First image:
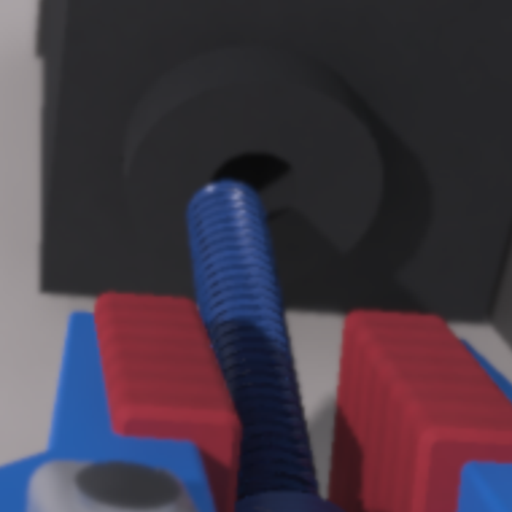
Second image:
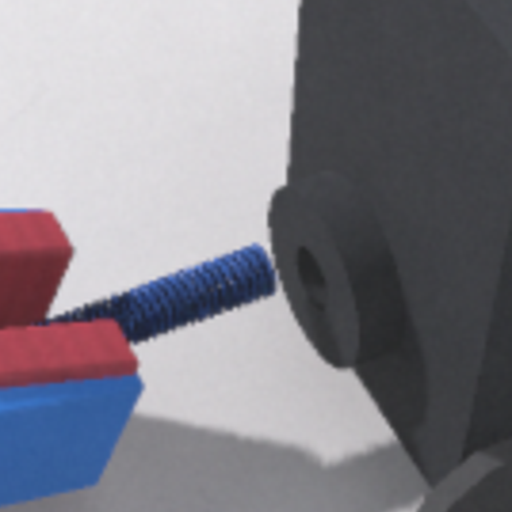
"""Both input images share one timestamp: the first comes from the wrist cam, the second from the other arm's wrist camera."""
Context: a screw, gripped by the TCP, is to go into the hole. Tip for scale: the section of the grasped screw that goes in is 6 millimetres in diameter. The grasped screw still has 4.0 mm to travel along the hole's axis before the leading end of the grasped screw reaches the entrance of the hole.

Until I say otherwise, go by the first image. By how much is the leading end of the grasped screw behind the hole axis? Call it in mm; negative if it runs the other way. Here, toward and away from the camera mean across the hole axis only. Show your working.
The first image: tip at (225, 211), hole at (253, 188)
The second image: tip at (265, 269), hole at (312, 278)
Let g be the gap along the axis, d the offset away from the first image's camera, and s the offset to the right in the first image
s ≈ -2.5 mm
In the first image it looks 1.3 mm out along the axis: 0.61 g + 0.79 d + 0.01 s = 1.3
In the second image it looks 4.1 mm out along the axis: 0.94 g + 0.21 d - 0.26 s = 4.1
Solving: g = 4.0 mm, d = -1.4 mm
Answer: -1.4

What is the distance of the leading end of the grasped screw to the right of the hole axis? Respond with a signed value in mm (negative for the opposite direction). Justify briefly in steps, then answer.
Tip at (225, 211), hole at (253, 188)
Gap along the axis ≈ 4.0 mm
Pushed straight in, it lands at (220, 179)
Its miss has a component of 31.8 px to the left
Scale that way ≈ 12.78 px/mm
Offset = 31.8 / 12.78 = 2.5 mm
Answer: -2.5

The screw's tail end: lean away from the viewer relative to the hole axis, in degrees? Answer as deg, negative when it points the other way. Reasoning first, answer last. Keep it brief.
If it were straight, the screw would be seen about 38° from end-on
It's seen about 38° from end-on
Its tail end leans 38 - 38 = 0°
Answer: 0
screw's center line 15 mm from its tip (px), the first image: (247, 349)
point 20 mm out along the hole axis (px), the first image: (289, 369)
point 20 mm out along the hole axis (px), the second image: (135, 343)
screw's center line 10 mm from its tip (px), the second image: (177, 300)
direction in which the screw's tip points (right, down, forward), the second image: [0.92, -0.34, 0.21]
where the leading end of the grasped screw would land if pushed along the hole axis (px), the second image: (300, 256)
